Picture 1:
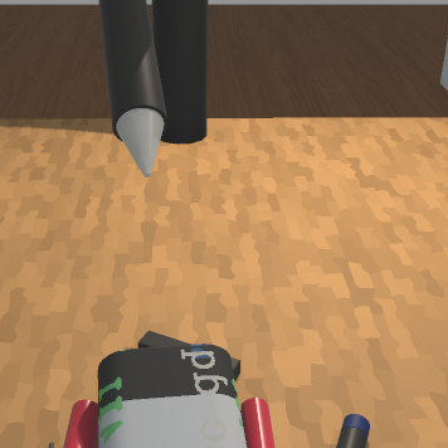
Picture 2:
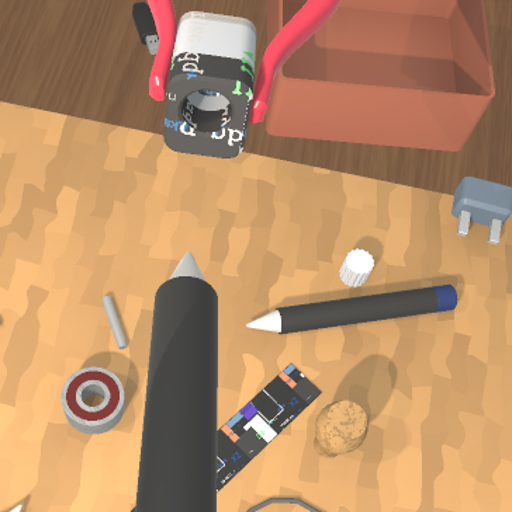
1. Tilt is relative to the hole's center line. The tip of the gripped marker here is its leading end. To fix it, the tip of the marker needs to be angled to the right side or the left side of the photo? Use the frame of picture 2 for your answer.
It needs to be angled to the right side.
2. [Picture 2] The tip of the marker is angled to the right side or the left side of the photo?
It is angled to the left side.
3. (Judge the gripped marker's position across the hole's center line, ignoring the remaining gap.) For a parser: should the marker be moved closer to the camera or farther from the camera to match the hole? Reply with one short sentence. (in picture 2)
It should be moved farther from the camera.
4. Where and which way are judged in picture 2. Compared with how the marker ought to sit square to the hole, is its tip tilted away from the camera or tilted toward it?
Away from the camera
